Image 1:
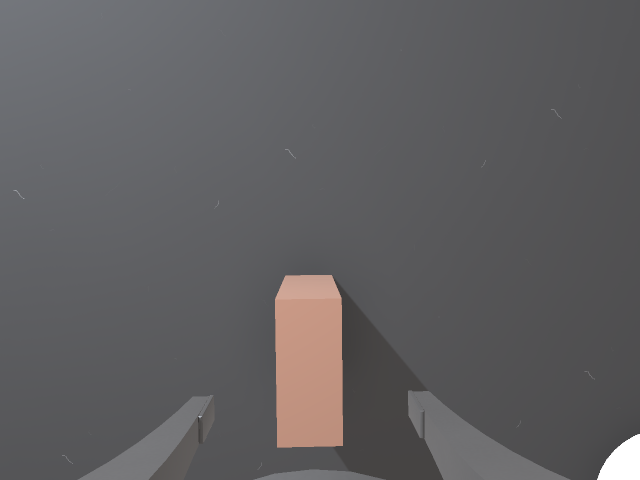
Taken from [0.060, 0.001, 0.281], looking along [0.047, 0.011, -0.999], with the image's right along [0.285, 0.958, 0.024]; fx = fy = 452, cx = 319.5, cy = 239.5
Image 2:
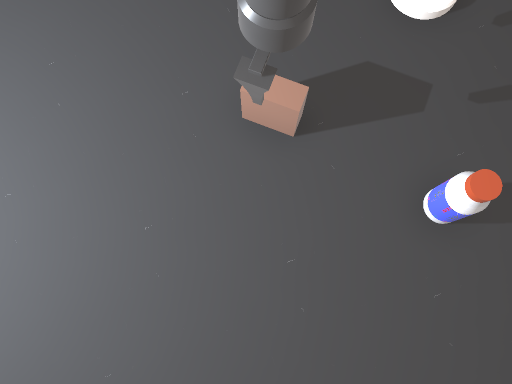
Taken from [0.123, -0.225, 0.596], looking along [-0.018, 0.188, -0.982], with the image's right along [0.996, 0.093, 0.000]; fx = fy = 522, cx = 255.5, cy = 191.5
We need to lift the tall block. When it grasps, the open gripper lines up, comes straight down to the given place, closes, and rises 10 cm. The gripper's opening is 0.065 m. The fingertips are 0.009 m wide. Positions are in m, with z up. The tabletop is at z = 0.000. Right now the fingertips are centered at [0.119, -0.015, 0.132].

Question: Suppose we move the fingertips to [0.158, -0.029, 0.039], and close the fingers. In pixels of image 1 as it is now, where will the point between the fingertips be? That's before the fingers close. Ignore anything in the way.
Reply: [307, 409]

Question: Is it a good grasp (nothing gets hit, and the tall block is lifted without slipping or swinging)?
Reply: Yes.

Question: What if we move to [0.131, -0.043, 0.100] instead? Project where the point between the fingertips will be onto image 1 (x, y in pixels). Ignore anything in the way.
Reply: [255, 420]

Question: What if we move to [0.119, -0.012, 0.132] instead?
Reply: [320, 402]

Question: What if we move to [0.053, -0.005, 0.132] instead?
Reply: [284, 206]

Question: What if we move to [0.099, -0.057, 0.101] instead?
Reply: [198, 356]
